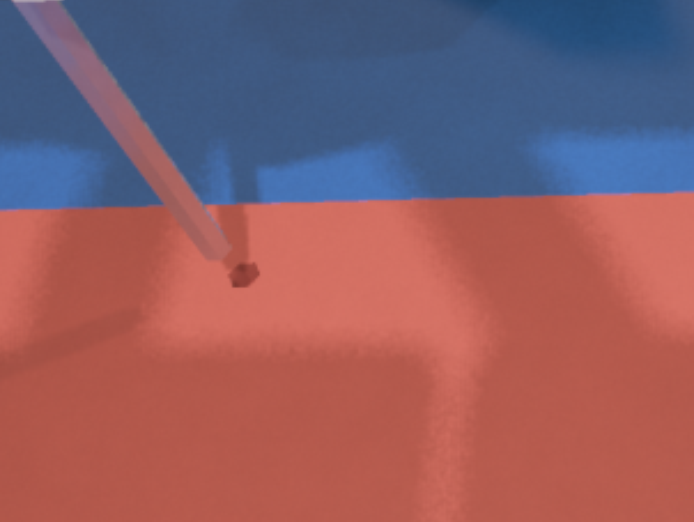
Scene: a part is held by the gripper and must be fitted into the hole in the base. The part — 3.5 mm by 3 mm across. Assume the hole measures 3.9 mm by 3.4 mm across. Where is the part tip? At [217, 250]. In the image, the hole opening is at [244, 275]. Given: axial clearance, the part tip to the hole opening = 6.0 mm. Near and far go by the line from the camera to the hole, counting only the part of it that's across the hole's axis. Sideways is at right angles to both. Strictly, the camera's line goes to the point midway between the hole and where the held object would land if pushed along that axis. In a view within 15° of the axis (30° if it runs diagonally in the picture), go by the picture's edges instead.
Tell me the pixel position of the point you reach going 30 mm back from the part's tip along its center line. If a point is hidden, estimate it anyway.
[97, 85]

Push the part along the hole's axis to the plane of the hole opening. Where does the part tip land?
[237, 278]

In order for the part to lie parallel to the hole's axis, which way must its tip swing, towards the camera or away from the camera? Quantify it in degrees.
towards, 1°

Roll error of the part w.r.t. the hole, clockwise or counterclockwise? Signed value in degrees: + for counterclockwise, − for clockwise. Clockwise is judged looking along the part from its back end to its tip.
+1
